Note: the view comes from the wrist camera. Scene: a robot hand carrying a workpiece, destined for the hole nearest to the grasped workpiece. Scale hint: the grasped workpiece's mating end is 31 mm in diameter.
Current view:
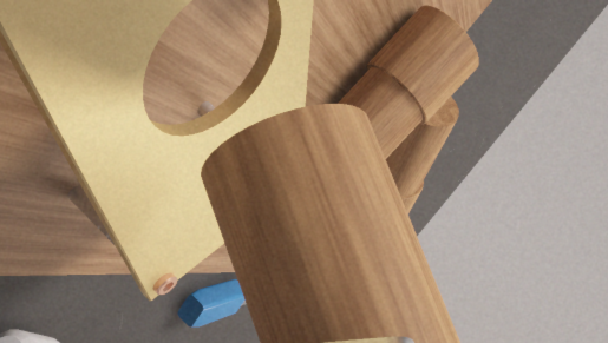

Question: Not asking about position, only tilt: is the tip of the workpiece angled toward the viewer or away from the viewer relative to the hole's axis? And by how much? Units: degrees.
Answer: Away, 1°
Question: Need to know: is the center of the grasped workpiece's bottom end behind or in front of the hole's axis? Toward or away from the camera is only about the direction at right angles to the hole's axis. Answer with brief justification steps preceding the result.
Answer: Tip at (287, 152), hole at (217, 64)
Gap along the axis ≈ 23.2 mm
Pushed straight in, it lands at (199, 73)
Its miss has a component of 8.0 px toward the viewer
Scale that way ≈ 3.3 px/mm
Offset = 8.0 / 3.3 = 2.4 mm
Final answer: In front
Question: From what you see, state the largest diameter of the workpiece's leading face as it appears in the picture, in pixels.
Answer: 178 px
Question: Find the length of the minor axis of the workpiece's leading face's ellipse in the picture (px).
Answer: 69 px
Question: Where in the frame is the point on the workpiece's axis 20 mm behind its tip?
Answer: (327, 257)
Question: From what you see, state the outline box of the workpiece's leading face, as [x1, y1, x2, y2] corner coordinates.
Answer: [201, 103, 368, 192]
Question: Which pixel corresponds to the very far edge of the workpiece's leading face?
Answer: (312, 174)
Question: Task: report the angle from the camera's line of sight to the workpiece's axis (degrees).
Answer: 68°
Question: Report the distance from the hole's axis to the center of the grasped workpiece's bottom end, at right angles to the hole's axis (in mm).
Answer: 4.2 mm
